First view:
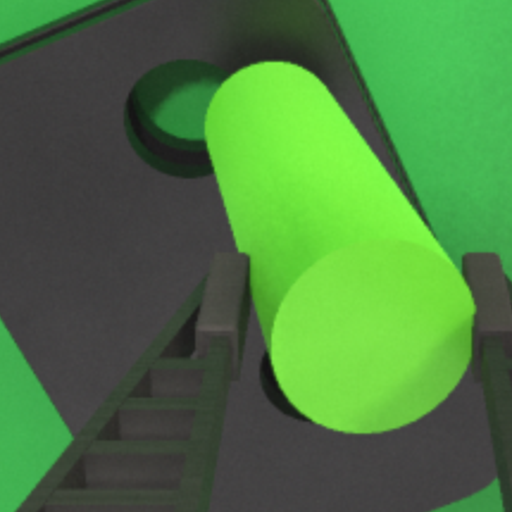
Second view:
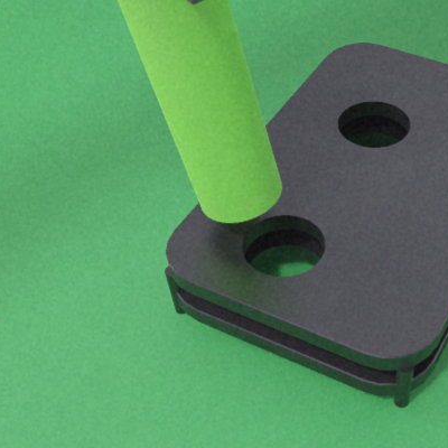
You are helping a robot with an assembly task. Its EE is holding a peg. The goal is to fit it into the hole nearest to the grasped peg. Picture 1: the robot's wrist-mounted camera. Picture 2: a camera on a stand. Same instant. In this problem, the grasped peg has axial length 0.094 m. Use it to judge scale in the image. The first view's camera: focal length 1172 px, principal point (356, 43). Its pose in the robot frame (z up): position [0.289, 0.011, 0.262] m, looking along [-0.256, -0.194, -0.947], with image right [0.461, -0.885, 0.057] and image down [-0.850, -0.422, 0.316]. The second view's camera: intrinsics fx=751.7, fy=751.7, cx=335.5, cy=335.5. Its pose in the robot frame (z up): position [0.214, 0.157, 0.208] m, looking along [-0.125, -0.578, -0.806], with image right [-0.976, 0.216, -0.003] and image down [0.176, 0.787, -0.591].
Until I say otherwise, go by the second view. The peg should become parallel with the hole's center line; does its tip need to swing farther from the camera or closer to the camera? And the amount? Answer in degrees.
farther, 5 deg

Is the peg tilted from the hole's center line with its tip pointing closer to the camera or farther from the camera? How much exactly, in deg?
closer, 5 deg

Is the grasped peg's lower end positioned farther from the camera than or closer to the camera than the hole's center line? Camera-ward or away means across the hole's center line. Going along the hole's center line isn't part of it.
farther

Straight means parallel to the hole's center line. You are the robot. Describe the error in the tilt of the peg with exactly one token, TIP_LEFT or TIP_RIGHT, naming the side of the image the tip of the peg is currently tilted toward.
TIP_RIGHT
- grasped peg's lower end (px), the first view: (271, 126)
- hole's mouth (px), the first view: (188, 119)
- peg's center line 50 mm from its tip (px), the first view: (315, 214)
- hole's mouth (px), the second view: (283, 244)
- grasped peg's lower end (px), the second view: (241, 194)
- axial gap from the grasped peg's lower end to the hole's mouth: 11.3 mm
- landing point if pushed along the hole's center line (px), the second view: (244, 219)
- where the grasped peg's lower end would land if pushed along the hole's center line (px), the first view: (272, 105)
